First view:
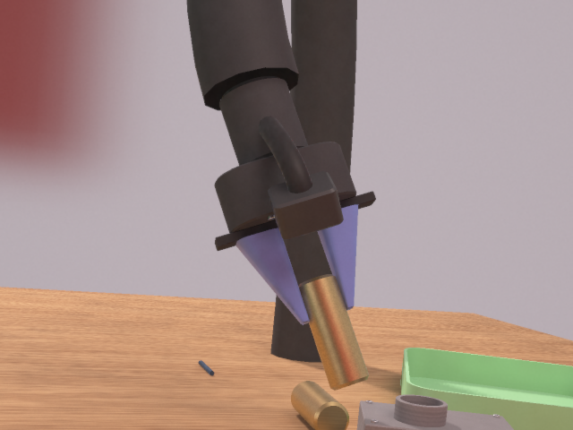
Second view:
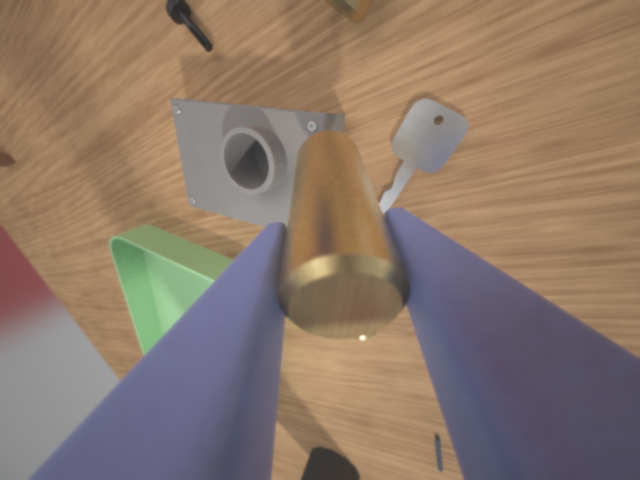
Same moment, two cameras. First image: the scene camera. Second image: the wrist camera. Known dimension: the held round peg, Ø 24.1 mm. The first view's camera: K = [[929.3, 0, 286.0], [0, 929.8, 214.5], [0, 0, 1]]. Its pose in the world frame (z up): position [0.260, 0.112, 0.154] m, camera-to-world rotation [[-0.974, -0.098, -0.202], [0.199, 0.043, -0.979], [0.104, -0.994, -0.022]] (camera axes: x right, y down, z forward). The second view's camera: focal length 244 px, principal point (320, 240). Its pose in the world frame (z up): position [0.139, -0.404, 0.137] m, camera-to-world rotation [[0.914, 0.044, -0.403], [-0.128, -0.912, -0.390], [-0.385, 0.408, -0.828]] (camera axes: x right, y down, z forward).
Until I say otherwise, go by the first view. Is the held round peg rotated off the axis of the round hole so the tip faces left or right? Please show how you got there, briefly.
Tip at (350, 385)
50 mm back along its center line: (323, 304)
If it were straight, that would be at (359, 301)
The difference has a component of 36.2 px left
At about 1.68 px/mm, that's 36.2 / 1.68 = 21.5 mm
Its back end leans asin(21.5 / 50) = 25° that way, so its tip points right
=> Right
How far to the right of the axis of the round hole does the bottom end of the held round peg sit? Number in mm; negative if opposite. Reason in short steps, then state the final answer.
Tip at (350, 385), round hole at (421, 400)
Gap along the axis ≈ 6.1 mm
Pushed straight in, it lands at (349, 395)
Its miss has a component of 72.1 px left
Scale that way ≈ 1.7 px/mm
Offset = 72.1 / 1.7 = 42.4 mm
=> -42.4
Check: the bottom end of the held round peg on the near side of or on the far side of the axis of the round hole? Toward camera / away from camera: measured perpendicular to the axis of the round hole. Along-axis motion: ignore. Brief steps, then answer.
The first view: tip at (350, 385), round hole at (421, 400)
The second view: tip at (327, 161), round hole at (245, 162)
Let g be the gap along the axis, d the offset away from the first view's camera, and s the offset to the right in the first view
s ≈ -42.5 mm
In the first view it looks 3.2 mm out along the axis: 0.98 g + 0.2 d + 0.01 s = 3.2
In the second view it looks 6.3 mm across the axis (down is positive): 0.91 d - 0.41 s = 6.3
Solving: g = 6.2 mm, d = -12.2 mm
=> Near side
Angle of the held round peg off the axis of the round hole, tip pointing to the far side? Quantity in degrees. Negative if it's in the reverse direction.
-10
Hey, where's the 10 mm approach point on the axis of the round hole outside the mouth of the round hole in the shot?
(423, 384)
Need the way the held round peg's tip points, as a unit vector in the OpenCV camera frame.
[0.31, 0.93, -0.20]
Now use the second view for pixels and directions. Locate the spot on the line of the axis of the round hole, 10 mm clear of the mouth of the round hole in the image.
(231, 165)
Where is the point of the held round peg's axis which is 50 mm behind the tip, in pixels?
(337, 249)
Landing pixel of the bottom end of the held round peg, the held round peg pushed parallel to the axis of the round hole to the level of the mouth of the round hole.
(333, 159)
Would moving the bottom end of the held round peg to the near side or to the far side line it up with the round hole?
Far side
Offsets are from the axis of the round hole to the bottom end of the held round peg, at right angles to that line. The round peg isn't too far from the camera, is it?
No, it isn't.
